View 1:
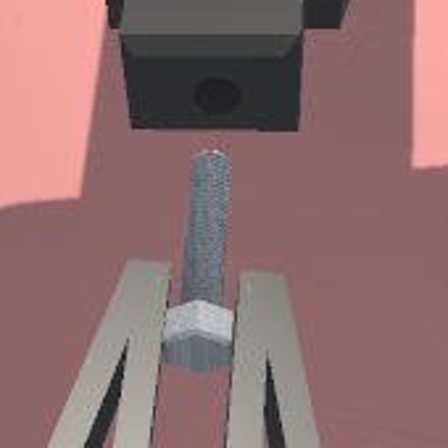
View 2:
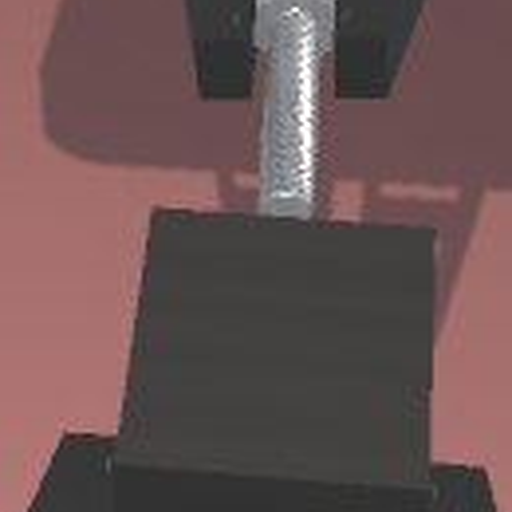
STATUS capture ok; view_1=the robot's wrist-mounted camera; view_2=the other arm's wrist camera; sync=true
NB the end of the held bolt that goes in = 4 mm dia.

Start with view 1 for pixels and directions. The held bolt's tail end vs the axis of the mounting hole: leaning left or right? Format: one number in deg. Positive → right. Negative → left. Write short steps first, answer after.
Tip at (210, 163)
20 mm back along its center line: (199, 323)
If it were straight, that would be at (194, 322)
The difference has a component of 5.5 px right
At about 10.88 px/mm, that's 5.5 / 10.88 = 0.5 mm
Its tail end leans asin(0.5 / 20) = 1° that way, so its tip points left
=> 1
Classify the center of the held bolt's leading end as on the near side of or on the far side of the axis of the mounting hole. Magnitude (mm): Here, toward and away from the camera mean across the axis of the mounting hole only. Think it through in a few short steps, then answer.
View 1: tip at (210, 163), mounting hole at (217, 96)
View 2: tip at (285, 213), mounting hole at (277, 274)
Let g be the gap along the axis, d the offset away from view 1's camera, and s the offset to the right in view 1
s ≈ 0.0 mm
In view 1 it looks 6.7 mm out along the axis: 0.7 g + 0.72 d = 6.7
In view 2 it looks 4.3 mm out along the axis: 0.72 g - 0.68 d - 0.08 s = 4.3
Solving: g = 7.7 mm, d = 1.8 mm
=> 1.8 mm to the far side
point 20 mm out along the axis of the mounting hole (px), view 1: (201, 245)
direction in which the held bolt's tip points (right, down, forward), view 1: [0.10, -0.82, 0.57]
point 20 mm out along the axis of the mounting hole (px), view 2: (295, 76)
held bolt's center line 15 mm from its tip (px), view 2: (293, 71)
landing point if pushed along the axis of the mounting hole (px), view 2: (278, 293)
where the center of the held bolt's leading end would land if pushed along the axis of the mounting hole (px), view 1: (216, 109)
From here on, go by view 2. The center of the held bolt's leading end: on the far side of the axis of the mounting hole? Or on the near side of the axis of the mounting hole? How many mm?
1.8 mm to the far side
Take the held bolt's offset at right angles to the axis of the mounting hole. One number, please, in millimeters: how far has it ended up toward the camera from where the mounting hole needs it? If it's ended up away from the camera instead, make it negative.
-1.8 mm
